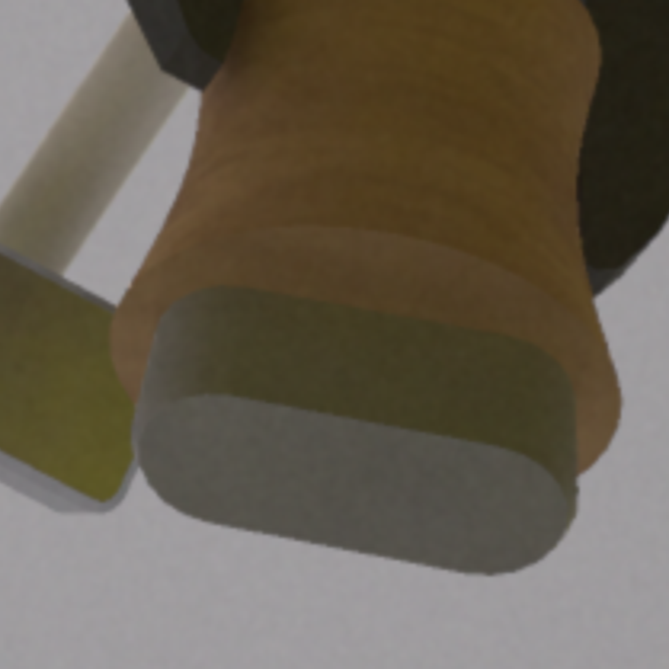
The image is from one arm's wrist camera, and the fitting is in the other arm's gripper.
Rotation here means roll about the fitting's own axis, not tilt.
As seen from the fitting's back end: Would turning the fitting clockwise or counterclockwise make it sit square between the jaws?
Counterclockwise
